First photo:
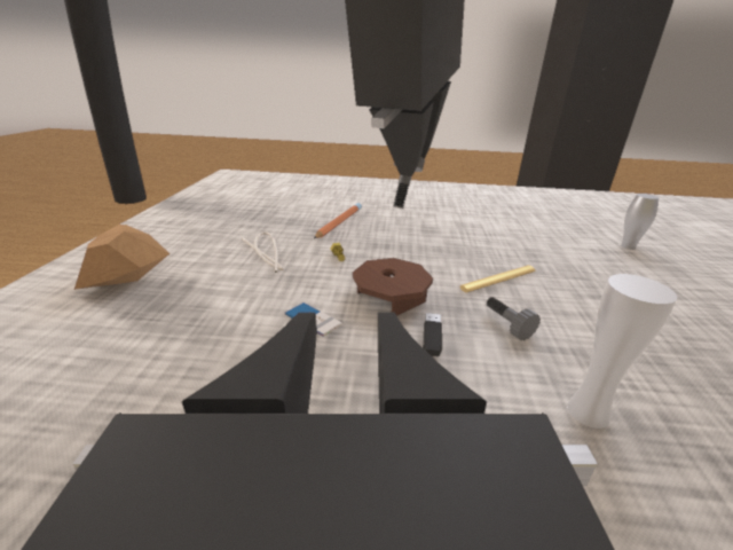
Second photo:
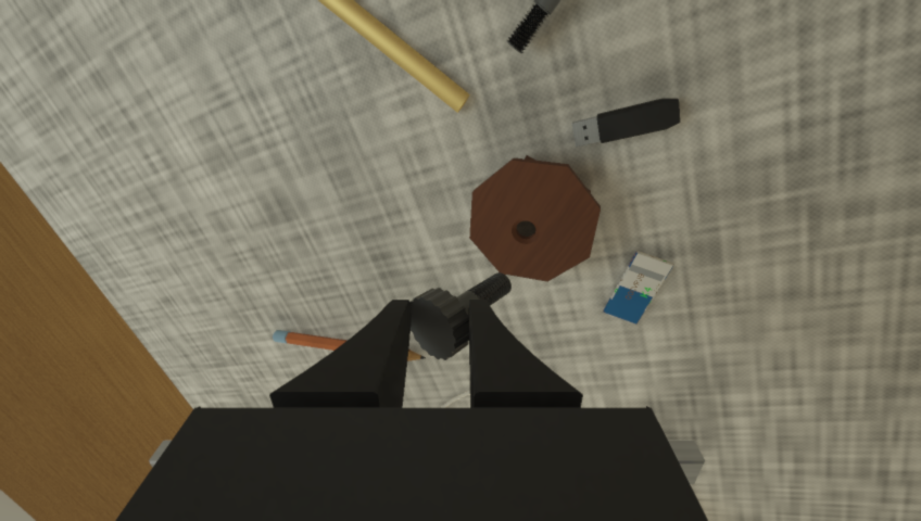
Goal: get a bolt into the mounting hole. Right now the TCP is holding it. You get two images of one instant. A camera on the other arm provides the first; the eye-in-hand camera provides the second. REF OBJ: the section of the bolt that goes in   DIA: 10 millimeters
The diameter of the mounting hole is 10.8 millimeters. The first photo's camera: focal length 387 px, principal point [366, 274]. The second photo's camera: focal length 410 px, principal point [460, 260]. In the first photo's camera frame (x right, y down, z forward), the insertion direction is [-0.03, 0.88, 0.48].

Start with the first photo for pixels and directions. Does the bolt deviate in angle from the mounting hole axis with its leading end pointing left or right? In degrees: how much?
left, 10 degrees

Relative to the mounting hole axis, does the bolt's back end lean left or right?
right

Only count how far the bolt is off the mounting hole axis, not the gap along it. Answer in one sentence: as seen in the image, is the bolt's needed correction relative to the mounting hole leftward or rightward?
Its needed correction is leftward.

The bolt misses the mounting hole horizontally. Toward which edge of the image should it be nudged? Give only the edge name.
left

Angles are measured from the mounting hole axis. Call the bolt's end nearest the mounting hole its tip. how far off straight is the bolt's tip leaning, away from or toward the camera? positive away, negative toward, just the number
-25°

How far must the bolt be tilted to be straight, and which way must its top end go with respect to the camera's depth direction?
25 degrees, top end toward the camera
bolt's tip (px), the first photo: [398, 207]
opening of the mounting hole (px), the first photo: [389, 272]
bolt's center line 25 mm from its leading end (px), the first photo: [405, 177]
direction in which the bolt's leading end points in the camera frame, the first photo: [-0.24, 0.97, 0.07]
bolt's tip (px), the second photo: [502, 283]
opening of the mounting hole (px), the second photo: [525, 231]
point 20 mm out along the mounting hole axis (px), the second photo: [519, 247]
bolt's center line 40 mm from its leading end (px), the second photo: [432, 327]
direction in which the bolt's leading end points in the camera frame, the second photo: [0.67, -0.34, 0.66]
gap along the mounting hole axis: 59.4 mm
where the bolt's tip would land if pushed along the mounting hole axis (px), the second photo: [522, 226]
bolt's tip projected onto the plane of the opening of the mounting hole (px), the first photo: [393, 272]
